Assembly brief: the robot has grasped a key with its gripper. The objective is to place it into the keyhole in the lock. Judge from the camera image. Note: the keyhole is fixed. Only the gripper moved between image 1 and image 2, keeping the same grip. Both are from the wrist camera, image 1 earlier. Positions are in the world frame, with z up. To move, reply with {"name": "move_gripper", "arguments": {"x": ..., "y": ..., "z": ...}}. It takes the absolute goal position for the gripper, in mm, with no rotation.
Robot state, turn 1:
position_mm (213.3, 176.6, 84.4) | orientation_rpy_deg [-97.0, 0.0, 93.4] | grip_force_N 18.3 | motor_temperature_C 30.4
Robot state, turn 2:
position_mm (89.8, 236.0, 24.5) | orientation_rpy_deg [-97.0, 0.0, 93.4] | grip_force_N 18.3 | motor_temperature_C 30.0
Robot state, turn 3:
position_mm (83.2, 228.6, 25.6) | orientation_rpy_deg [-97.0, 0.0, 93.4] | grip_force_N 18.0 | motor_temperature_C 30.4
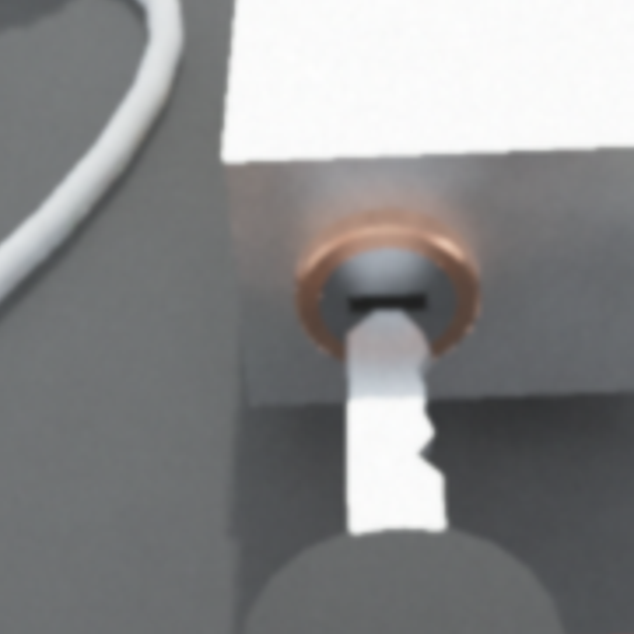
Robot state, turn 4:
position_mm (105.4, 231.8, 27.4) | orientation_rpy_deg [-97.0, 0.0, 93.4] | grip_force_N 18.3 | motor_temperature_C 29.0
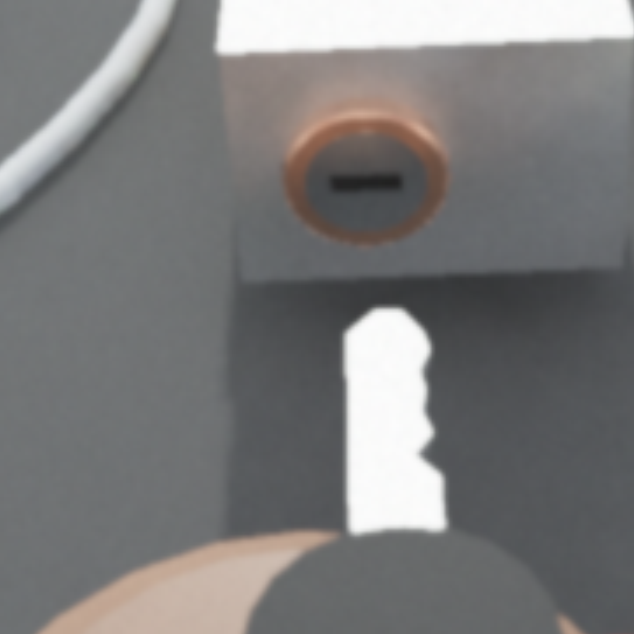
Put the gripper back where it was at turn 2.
{"name": "move_gripper", "arguments": {"x": 89.8, "y": 236.0, "z": 24.5}}
